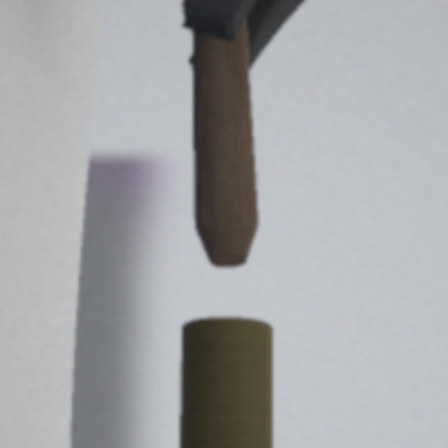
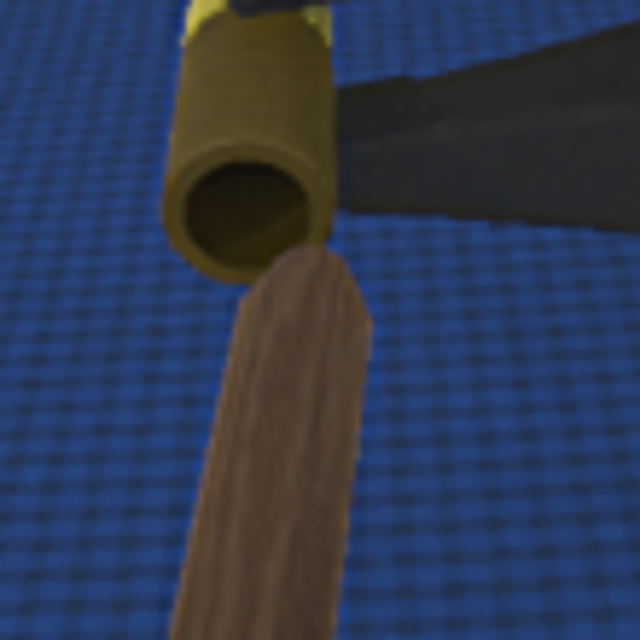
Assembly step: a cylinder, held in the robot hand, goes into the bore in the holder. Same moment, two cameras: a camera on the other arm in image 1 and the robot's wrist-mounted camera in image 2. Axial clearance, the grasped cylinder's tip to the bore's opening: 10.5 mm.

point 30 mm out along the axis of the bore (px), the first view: (229, 174)
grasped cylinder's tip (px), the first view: (228, 261)
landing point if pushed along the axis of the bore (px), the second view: (312, 214)
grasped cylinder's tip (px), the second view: (312, 276)
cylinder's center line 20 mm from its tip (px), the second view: (287, 424)
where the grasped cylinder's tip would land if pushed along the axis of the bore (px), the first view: (227, 318)
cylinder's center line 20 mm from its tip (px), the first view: (224, 163)
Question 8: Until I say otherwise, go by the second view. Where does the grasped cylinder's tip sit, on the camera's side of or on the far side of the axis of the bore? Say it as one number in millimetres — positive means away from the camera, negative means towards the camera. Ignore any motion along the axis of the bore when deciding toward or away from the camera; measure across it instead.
-0.4
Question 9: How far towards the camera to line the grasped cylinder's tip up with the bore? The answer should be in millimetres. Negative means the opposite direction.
-0.4
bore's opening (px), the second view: (247, 216)
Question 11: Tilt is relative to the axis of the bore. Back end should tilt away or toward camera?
toward
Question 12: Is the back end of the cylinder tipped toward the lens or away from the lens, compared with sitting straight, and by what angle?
Away from the lens, 3°
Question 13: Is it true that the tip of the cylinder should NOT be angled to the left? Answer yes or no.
no
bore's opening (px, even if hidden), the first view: (227, 326)
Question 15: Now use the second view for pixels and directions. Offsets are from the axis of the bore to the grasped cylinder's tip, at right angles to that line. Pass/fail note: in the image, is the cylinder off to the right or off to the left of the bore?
Off to the right
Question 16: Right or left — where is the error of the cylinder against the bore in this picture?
Right
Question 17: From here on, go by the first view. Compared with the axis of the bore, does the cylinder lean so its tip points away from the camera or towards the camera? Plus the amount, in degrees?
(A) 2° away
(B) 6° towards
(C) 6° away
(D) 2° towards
B
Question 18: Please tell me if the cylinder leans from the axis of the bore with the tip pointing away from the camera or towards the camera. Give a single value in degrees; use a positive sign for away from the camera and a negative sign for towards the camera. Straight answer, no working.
-6
